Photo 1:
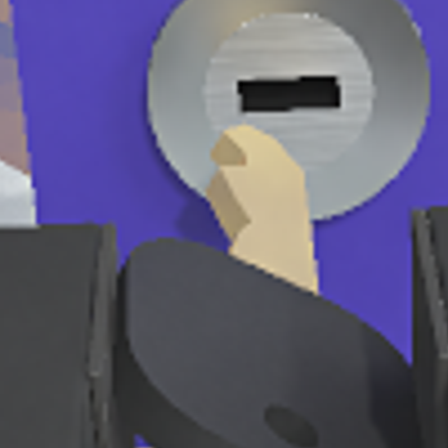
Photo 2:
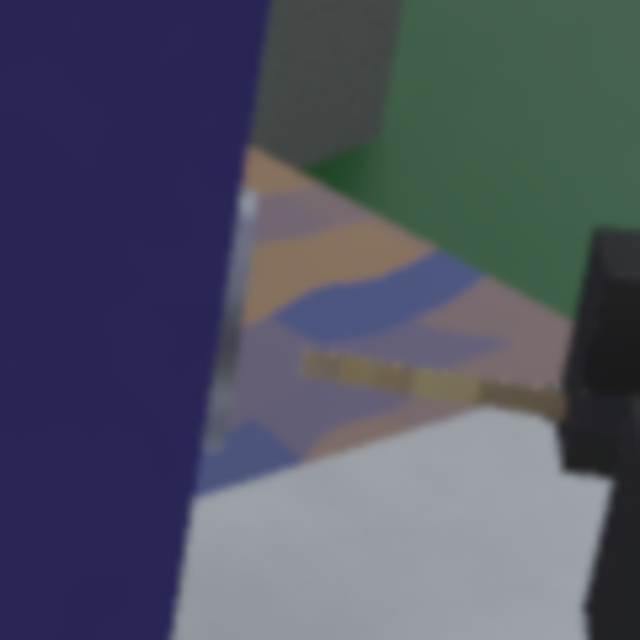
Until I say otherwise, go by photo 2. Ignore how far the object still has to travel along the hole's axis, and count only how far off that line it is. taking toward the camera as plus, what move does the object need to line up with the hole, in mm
-2.1 mm

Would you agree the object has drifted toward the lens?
Yes

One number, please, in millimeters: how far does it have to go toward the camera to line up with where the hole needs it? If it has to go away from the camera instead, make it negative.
-2.1 mm

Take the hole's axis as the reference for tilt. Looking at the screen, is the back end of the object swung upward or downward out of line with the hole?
downward

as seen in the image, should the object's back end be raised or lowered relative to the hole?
it should be raised.

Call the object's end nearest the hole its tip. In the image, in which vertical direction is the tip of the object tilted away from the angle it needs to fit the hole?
Up

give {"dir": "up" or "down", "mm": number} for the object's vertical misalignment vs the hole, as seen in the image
{"dir": "down", "mm": 2.9}

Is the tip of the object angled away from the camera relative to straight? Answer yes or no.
no
